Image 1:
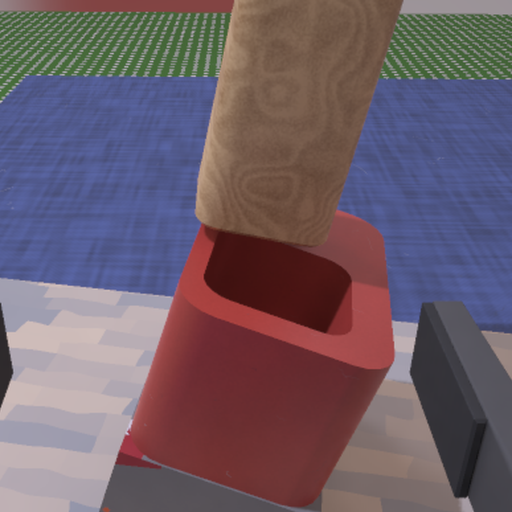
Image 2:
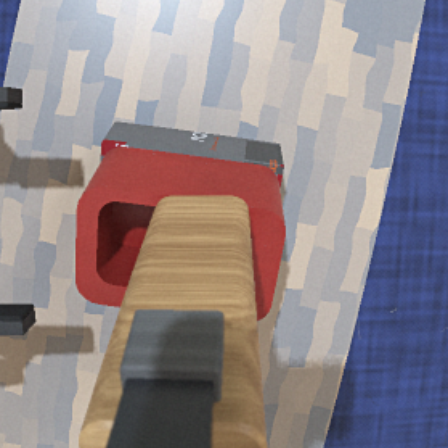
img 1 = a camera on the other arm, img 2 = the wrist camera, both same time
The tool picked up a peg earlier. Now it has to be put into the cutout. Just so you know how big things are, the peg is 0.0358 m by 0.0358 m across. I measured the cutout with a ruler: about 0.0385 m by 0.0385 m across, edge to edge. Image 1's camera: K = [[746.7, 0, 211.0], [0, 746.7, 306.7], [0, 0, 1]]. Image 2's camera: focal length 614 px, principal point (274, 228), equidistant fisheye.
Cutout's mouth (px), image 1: (281, 277)
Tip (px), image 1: (258, 210)
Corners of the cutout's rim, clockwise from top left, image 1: (221, 221), (351, 267), (352, 343), (198, 289)
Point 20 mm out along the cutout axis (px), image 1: (310, 210)
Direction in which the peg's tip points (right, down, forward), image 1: [-0.20, 0.82, 0.54]
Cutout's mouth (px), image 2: (143, 248)
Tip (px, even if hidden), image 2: (202, 239)
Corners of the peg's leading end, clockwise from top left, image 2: (157, 197), (245, 198), (245, 278), (161, 278)
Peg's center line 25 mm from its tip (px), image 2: (199, 265)
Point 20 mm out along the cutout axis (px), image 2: (136, 274)
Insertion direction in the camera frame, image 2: [-0.05, -0.45, 0.89]
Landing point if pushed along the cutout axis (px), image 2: (203, 233)
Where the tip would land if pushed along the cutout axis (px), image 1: (253, 226)
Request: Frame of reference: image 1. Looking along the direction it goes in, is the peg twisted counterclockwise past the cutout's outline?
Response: Yes.
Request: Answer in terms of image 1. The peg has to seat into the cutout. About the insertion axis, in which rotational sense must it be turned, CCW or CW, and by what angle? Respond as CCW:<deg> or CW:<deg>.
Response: CW:8
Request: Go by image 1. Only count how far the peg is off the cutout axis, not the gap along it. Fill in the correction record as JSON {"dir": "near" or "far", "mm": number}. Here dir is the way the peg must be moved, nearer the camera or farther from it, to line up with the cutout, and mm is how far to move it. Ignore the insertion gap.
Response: {"dir": "near", "mm": 22}
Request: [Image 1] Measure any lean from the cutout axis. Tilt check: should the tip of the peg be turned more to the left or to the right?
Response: left
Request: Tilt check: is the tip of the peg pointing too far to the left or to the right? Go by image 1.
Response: right
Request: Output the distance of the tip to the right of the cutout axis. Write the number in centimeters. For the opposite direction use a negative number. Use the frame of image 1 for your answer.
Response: -1.2
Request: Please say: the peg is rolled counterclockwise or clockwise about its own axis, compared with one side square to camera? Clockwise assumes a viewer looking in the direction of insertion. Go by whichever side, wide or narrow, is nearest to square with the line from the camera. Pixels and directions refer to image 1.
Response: Counterclockwise
